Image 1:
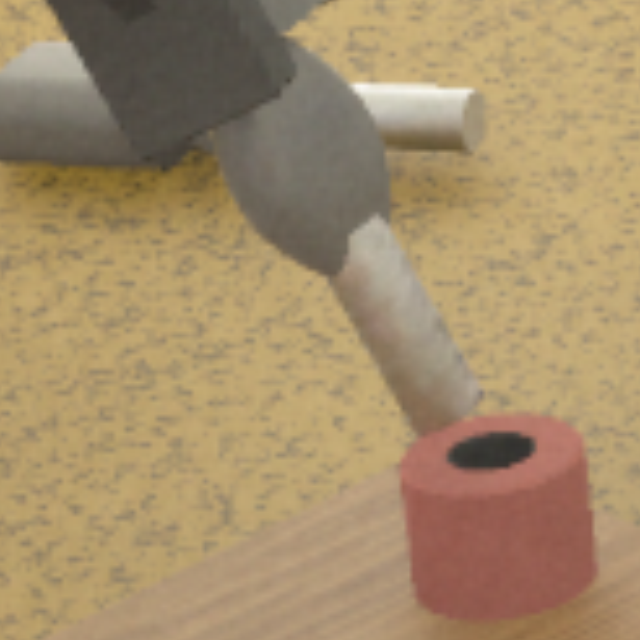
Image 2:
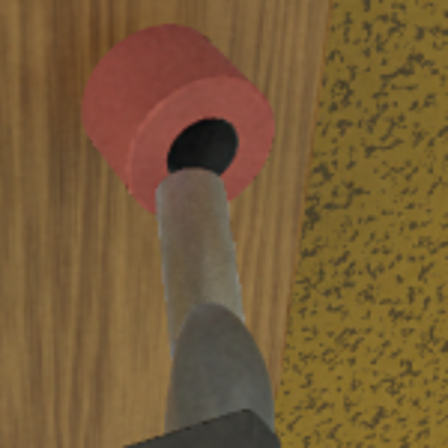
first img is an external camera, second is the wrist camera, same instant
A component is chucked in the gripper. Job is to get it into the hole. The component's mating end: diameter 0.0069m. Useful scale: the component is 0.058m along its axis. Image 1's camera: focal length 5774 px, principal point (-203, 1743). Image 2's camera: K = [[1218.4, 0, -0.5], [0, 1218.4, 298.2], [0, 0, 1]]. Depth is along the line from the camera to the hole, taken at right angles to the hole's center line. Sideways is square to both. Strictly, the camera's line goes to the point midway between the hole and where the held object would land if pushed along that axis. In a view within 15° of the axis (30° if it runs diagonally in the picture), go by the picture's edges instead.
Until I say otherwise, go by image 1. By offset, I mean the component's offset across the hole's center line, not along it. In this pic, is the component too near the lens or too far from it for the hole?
Too far
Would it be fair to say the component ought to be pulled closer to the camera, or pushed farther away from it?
pulled
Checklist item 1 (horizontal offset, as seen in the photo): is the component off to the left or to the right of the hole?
Left
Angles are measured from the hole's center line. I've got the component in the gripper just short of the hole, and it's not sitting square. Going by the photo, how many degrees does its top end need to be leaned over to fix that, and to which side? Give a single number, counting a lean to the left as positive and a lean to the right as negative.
-22°
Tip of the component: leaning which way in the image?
Right
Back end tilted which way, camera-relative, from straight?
Away from the camera.
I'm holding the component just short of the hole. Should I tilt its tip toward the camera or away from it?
Away from the camera.
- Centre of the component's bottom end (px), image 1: (450, 414)
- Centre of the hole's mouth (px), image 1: (491, 451)
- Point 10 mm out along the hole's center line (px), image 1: (479, 344)
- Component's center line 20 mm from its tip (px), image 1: (337, 218)
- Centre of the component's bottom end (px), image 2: (190, 191)
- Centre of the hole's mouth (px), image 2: (202, 152)
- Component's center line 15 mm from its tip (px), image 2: (204, 313)
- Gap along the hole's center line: 3 mm
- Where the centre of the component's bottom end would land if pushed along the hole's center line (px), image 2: (175, 173)
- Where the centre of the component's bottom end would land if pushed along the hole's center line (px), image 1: (454, 450)
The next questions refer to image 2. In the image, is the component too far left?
Yes
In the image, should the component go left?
No
